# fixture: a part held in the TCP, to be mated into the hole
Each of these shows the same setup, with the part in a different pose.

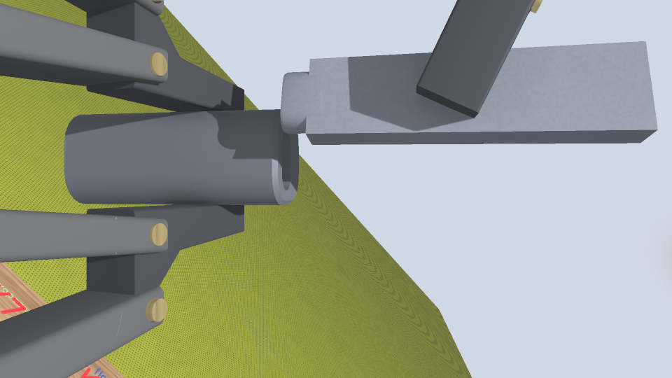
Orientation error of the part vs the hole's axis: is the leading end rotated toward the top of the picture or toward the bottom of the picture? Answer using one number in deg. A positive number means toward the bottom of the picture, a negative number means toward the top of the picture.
0
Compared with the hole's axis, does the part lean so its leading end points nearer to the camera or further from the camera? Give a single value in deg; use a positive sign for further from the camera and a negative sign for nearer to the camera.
0
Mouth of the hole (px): [286, 160]

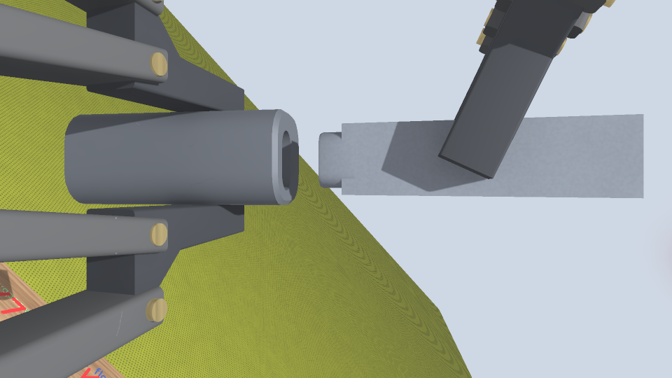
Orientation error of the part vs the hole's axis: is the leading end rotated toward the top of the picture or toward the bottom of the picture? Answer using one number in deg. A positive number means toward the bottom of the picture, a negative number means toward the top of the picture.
0
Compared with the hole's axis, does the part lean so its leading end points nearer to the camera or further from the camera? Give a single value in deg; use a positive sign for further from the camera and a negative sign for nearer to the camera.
0
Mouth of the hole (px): [286, 160]

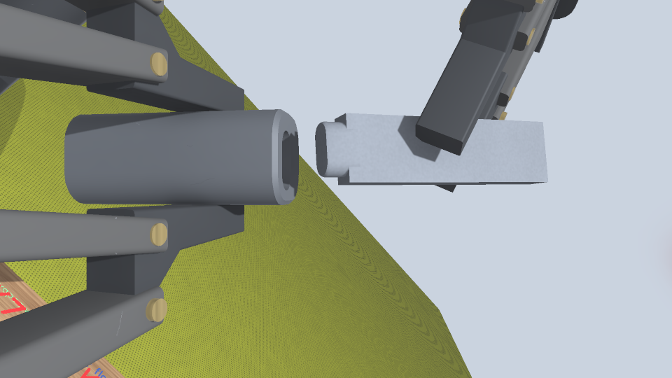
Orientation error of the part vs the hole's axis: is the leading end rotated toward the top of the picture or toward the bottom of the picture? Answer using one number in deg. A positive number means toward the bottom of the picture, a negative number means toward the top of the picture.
-1
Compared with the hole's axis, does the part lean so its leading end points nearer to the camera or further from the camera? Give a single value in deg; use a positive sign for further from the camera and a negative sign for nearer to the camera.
-34
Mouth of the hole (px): [286, 160]
